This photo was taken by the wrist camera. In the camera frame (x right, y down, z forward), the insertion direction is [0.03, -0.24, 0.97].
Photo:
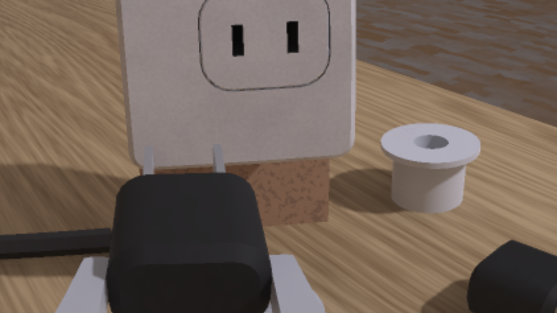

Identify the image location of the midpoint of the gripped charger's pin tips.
[183, 159]
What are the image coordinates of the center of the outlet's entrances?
[265, 38]
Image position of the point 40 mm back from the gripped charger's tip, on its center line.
[189, 289]
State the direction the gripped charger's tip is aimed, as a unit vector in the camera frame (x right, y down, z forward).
[0.01, -0.30, 0.95]
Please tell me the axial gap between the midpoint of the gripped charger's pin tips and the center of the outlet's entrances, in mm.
34.0 mm
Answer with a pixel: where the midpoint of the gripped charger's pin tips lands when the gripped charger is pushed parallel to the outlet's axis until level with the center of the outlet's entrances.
[183, 100]
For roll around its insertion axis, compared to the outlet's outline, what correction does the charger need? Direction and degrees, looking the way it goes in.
Counterclockwise 3°
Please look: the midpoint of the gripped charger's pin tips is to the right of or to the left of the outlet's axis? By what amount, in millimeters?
left, 21.4 mm
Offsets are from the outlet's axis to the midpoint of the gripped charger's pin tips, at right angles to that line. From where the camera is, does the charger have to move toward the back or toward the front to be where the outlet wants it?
front
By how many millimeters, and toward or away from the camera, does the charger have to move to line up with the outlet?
10.7 mm toward the camera.
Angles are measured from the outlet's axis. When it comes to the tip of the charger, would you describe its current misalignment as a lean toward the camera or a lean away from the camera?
Toward
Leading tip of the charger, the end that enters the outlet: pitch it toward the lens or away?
Away
